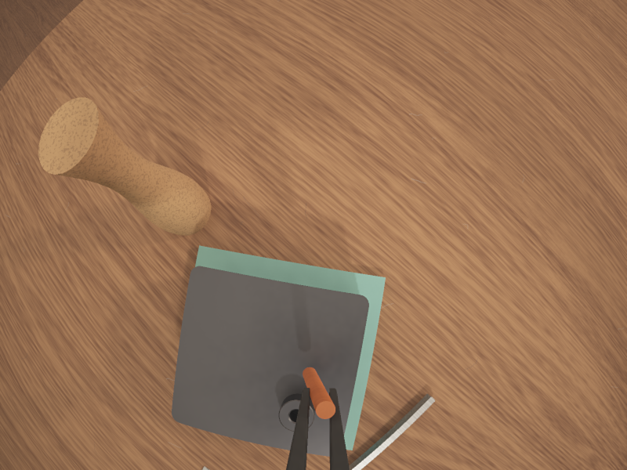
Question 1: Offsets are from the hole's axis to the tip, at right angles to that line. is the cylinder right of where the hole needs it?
yes
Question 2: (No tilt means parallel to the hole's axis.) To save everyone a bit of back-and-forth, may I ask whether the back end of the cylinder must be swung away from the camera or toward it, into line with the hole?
Away
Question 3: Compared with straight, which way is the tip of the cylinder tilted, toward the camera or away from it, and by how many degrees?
Away from the camera, 2°
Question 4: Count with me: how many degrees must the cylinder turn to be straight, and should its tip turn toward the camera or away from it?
2 degrees, toward the camera.
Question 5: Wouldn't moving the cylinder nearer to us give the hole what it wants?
No
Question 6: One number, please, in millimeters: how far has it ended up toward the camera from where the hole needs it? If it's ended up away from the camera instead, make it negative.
+21.6 mm
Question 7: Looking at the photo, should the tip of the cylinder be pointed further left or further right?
It should be pointed further right.
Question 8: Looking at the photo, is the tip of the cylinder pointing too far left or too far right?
It's pointing too far left.
